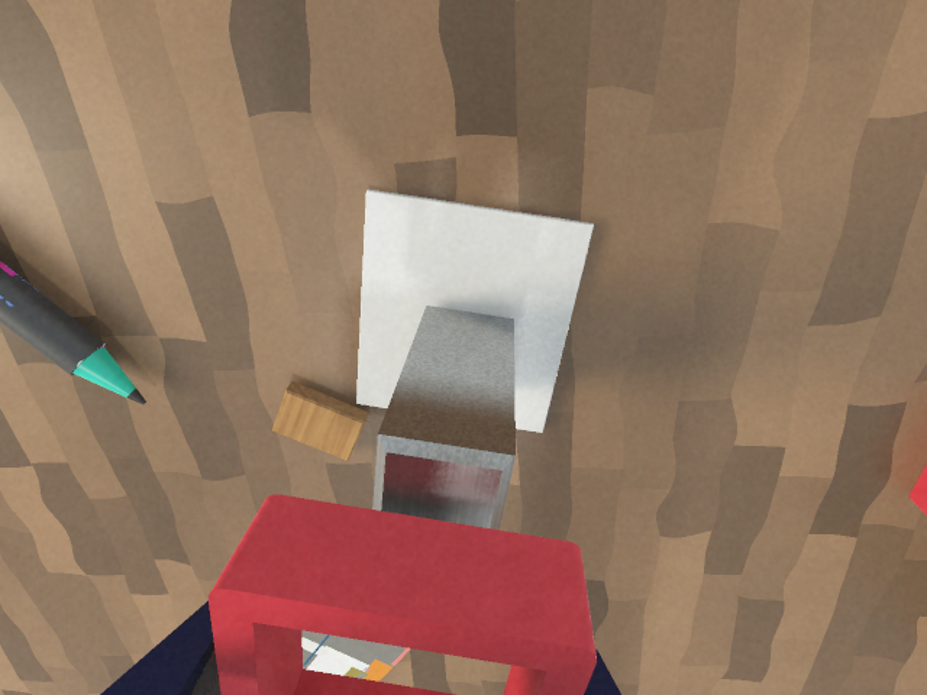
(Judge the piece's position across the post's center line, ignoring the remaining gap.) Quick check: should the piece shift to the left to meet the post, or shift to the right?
It should shift to the right.
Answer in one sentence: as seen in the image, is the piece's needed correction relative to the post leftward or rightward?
Its needed correction is rightward.
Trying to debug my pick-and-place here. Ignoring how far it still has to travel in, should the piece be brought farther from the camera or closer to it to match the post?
Farther
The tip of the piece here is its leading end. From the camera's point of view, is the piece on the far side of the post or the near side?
The near side
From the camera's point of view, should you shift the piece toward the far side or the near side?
The far side
